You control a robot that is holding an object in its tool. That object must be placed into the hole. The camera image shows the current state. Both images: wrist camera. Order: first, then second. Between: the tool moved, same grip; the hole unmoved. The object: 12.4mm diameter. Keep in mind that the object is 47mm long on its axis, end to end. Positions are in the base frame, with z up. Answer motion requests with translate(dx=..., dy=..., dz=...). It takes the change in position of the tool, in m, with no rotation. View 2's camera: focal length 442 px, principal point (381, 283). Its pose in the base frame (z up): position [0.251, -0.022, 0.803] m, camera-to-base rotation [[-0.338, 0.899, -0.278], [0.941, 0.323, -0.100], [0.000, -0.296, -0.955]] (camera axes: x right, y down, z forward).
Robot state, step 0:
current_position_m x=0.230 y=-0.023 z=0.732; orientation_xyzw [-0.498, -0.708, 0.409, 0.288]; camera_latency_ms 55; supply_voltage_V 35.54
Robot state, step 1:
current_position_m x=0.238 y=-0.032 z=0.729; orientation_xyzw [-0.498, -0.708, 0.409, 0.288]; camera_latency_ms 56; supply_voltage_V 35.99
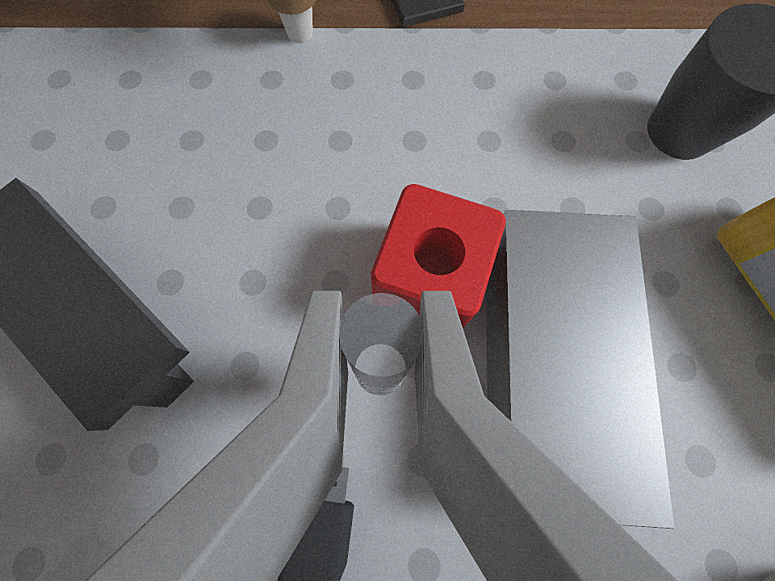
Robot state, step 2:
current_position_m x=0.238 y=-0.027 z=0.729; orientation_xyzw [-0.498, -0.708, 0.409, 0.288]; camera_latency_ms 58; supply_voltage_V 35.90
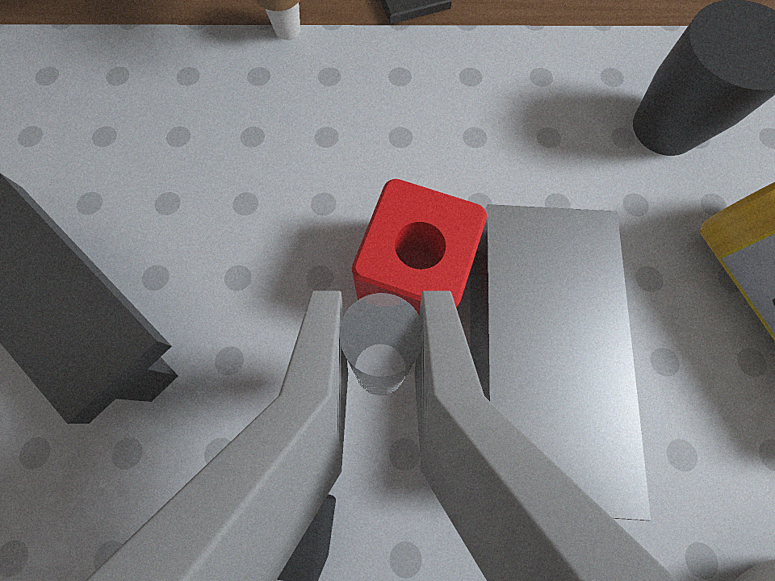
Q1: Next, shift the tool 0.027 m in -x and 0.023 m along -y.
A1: translate(dx=-0.027, dy=-0.023, dz=0.000)

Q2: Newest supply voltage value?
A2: 35.90 V

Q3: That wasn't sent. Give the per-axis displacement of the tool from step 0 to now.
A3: x=0.008 y=-0.004 z=-0.003
